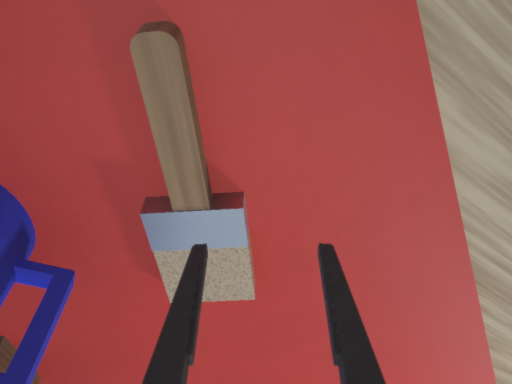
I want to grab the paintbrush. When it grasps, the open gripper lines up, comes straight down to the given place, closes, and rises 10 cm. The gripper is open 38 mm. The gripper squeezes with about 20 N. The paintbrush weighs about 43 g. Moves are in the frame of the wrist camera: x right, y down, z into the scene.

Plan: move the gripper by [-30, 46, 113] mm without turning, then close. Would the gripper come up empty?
Yes.

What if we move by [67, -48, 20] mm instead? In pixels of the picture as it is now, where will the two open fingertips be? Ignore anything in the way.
[384, 120] and [482, 119]

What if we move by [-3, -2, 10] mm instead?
[203, 239] and [306, 239]

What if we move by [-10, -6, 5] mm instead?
[182, 231] and [288, 230]

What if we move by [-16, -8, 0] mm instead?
[160, 225] and [270, 224]

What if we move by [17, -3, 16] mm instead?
[256, 234] and [355, 234]

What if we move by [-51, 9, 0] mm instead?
[58, 274] and [168, 274]

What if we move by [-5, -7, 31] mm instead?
[205, 221] and [295, 220]

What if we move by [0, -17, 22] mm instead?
[214, 197] and [309, 196]
